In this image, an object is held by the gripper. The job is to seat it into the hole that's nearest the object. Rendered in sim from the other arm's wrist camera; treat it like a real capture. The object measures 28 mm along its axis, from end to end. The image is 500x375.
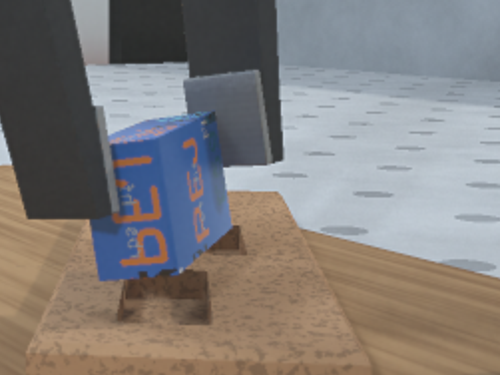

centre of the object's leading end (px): x=169, y=252
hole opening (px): x=165, y=294
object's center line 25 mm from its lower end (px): x=152, y=140
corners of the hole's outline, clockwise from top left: x=126, y=268, x=207, y=270, x=213, y=325, x=115, y=322
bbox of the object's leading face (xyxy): [97, 226, 233, 281]
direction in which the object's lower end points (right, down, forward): [0.17, 0.98, 0.13]
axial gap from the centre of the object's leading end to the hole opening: 9 mm
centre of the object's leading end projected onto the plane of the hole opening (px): x=169, y=294
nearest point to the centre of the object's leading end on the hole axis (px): x=166, y=252
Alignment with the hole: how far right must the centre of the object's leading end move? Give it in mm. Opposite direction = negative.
-1
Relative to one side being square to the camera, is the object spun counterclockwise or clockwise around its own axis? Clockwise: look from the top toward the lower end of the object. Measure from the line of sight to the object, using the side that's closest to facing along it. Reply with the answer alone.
clockwise
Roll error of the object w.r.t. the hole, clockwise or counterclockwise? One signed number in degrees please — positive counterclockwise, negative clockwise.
-16
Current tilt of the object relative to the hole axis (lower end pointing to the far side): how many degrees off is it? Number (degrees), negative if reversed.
-1
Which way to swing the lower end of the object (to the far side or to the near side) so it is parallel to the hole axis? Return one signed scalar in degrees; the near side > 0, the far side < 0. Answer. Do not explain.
-1
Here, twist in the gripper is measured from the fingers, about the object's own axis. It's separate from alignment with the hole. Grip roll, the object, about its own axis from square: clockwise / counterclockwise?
counterclockwise
